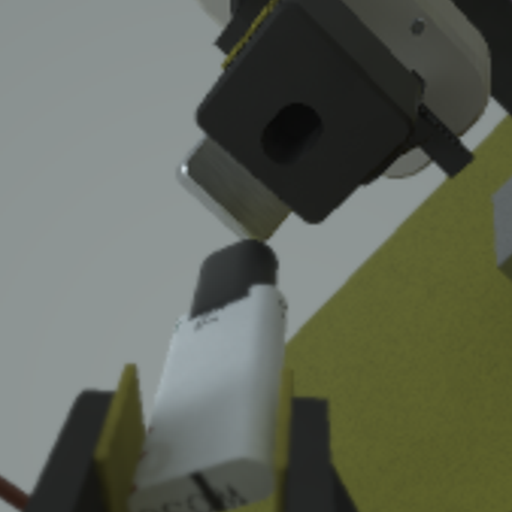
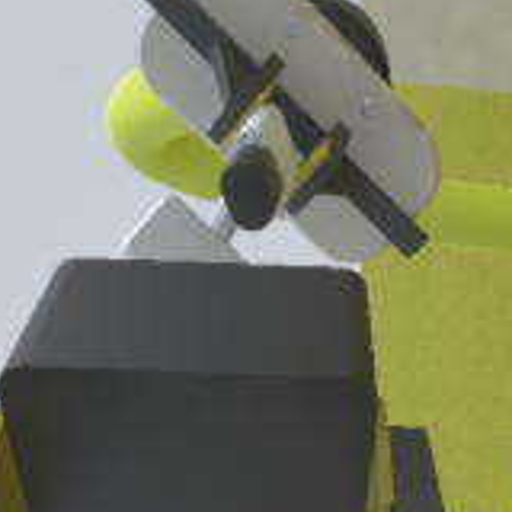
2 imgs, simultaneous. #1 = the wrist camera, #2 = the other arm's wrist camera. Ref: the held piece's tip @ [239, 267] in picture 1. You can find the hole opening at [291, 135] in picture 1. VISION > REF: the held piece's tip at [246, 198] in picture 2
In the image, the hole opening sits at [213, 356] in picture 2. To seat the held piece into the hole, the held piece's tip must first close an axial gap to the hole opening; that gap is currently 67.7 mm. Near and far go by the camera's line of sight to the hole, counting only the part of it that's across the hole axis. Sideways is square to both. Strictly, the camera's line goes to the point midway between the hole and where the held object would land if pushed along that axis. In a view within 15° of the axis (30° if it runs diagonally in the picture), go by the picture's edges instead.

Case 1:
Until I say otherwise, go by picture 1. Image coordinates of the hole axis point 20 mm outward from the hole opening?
[276, 168]
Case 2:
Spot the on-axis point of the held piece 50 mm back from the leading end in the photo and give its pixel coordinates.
[211, 429]
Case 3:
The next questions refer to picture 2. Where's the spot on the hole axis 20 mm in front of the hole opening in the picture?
[224, 294]
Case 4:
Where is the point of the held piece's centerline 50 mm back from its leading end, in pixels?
[271, 152]
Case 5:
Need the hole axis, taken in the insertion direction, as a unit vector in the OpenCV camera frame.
[-0.03, 0.65, -0.76]
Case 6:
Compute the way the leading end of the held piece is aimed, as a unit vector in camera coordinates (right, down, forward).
[-0.10, 0.53, -0.84]
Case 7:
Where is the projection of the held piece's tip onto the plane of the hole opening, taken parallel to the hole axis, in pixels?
[217, 368]
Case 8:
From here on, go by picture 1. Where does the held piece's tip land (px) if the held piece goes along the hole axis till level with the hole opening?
[298, 131]
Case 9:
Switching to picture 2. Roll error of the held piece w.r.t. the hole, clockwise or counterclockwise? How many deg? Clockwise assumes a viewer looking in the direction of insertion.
Clockwise, 24°
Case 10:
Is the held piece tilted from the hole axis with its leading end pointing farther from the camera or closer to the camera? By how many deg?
Closer, 7°
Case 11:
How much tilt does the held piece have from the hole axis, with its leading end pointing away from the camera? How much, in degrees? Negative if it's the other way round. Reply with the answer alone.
-7
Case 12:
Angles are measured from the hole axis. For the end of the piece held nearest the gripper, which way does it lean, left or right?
right
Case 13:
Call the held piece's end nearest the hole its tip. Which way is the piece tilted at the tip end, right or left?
Left
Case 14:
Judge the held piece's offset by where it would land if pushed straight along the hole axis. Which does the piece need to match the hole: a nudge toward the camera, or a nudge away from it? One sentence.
It needs a nudge toward the camera.
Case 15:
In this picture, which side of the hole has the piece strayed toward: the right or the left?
It has strayed toward the right.
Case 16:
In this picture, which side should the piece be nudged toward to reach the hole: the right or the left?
It should be nudged toward the left.
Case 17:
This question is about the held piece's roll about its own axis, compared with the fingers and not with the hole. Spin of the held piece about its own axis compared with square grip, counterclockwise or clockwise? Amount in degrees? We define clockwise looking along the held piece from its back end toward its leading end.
Counterclockwise, 26°
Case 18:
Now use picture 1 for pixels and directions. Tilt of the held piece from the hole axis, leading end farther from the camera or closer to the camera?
Farther
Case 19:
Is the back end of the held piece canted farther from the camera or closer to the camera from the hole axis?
Closer
